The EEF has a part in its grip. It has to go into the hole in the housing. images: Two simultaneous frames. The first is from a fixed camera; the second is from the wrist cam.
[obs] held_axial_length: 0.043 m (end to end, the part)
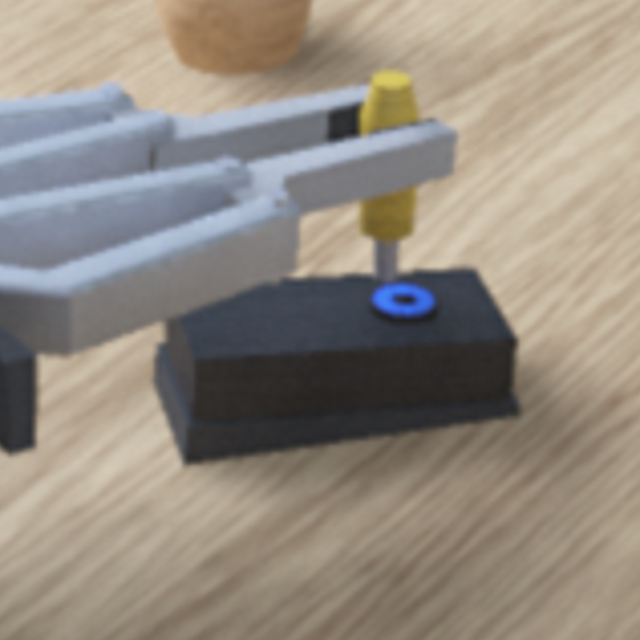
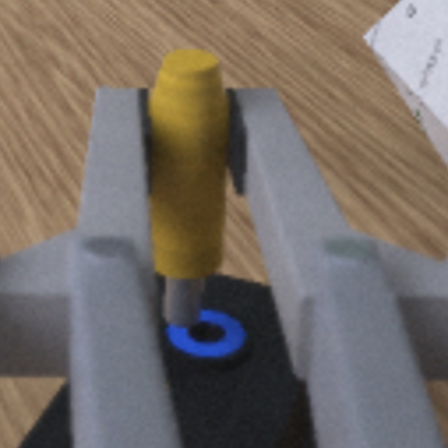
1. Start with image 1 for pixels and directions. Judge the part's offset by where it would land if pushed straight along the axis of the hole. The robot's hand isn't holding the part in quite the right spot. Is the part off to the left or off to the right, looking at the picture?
It's off to the left.
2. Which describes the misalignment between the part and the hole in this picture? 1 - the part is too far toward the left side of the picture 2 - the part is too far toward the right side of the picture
1
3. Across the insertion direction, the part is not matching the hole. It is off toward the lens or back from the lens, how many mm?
Back from the lens, 1.7 mm.
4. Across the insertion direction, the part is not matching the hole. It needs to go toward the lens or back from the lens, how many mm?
Toward the lens, 1.7 mm.
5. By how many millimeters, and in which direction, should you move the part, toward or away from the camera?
1.7 mm toward the camera
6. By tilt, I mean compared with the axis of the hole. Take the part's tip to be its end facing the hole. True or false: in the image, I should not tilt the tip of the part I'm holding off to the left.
False
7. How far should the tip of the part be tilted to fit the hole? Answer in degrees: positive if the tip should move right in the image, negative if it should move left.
-2°
